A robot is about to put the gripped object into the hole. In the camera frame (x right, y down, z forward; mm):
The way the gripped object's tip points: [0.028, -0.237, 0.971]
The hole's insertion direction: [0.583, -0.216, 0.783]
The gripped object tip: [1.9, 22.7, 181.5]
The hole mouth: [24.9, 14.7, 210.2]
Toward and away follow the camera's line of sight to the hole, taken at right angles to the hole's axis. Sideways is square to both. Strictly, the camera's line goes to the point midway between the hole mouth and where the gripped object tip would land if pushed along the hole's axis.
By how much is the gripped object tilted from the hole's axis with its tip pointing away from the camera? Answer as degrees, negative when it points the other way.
30
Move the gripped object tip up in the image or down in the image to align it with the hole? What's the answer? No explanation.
down
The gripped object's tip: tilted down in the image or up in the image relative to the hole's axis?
up
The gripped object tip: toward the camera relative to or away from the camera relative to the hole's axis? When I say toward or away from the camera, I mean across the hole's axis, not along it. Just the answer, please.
away
